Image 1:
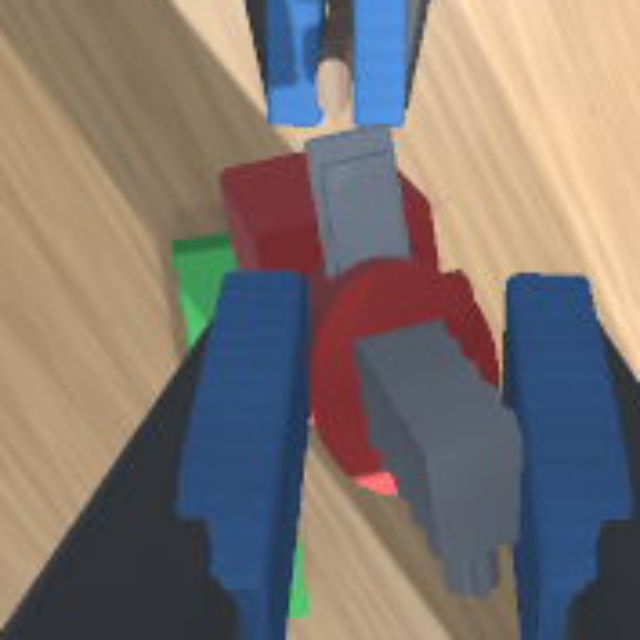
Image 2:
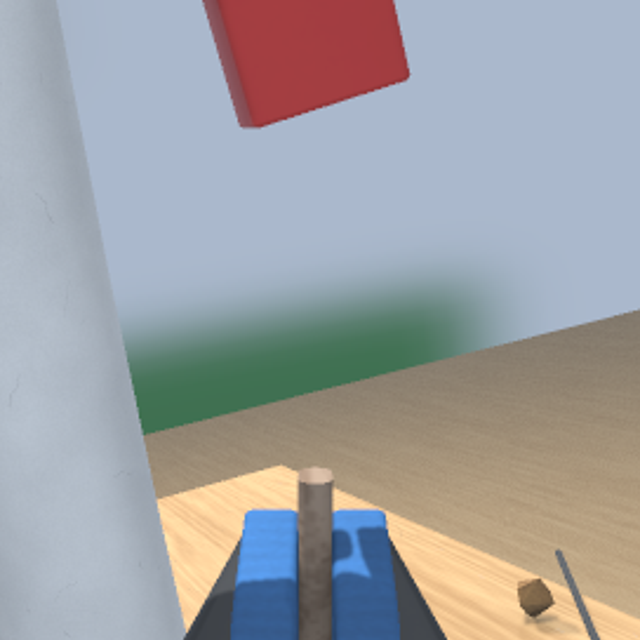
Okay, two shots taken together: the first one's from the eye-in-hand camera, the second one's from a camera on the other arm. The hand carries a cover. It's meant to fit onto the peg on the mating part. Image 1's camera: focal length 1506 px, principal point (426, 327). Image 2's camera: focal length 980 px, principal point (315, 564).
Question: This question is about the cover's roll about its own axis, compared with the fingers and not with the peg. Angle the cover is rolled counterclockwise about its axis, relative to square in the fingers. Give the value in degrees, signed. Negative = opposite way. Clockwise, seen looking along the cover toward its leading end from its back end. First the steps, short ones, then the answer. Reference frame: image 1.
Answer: Across its leading end, its midline runs from (234, 259) to (386, 223)
Square in the fingers, that would run from (233, 248) to (387, 235)
So it's rolled about 9° counterclockwise
Final answer: 9
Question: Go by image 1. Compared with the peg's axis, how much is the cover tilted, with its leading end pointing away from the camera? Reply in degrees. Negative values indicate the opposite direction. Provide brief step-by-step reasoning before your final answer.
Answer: Leading end at (311, 241)
30 mm back along its center line: (412, 394)
If it were straight, that would be at (284, 445)
The difference has a component of 55.3 px toward the camera
At about 13.08 px/mm, that's 55.3 / 13.08 = 4.2 mm
Its back end leans asin(4.2 / 30) = 8° that way, so its leading end points away from the camera
Final answer: 8
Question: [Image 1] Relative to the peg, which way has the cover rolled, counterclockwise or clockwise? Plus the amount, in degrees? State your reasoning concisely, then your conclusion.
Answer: Across its leading end, its midline runs from (234, 259) to (386, 223)
Matched to the peg, that would run from (233, 249) to (387, 233)
So it's rolled about 8° counterclockwise
Final answer: counterclockwise, 8 degrees
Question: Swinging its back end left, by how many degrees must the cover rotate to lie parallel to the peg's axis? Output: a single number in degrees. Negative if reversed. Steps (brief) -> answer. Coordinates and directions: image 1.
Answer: Leading end at (311, 241)
30 mm back along its center line: (412, 394)
If it were straight, that would be at (284, 445)
The difference has a component of 120.4 px right
At about 15.42 px/mm, that's 120.4 / 15.42 = 7.8 mm
Its back end leans asin(7.8 / 30) = 15° that way, so its leading end points left
Final answer: 15
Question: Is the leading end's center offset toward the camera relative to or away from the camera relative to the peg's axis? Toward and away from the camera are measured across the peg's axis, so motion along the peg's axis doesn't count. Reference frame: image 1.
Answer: away
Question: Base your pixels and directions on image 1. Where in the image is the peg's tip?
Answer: (333, 87)
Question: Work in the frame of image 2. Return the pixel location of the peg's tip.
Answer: (315, 475)
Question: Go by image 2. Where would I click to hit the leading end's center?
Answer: (319, 106)
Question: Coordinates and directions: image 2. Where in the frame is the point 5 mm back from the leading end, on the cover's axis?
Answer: (302, 42)
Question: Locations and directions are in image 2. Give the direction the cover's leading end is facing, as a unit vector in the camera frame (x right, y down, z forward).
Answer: [0.28, 0.86, 0.43]
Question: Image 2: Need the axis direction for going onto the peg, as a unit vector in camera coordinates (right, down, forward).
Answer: [0.00, 0.94, 0.35]
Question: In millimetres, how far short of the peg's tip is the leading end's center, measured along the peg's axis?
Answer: 31.9 mm
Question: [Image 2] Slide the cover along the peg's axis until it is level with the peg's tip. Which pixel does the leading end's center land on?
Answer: (318, 471)
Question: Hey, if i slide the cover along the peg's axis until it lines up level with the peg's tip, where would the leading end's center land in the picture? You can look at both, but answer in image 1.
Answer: (330, 102)
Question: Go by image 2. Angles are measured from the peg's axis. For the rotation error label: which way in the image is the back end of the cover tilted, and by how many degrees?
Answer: Left, 16°
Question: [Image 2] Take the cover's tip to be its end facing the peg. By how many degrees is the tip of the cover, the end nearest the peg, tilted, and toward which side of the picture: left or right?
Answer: 16° to the right
